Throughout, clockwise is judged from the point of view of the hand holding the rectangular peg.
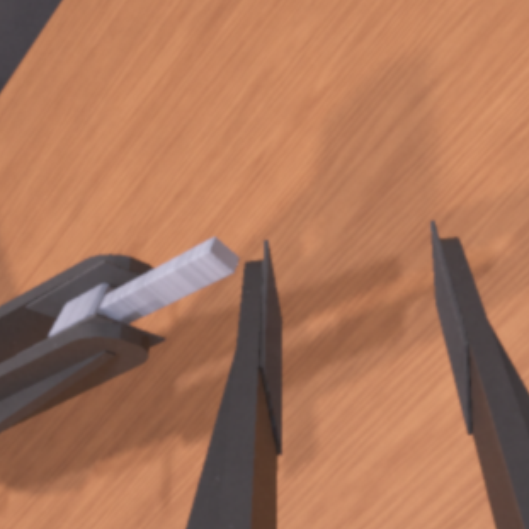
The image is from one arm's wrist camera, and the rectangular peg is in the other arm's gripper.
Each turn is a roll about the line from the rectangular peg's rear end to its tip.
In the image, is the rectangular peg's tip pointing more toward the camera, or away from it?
Toward
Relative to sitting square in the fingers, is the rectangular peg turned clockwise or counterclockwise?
Counterclockwise
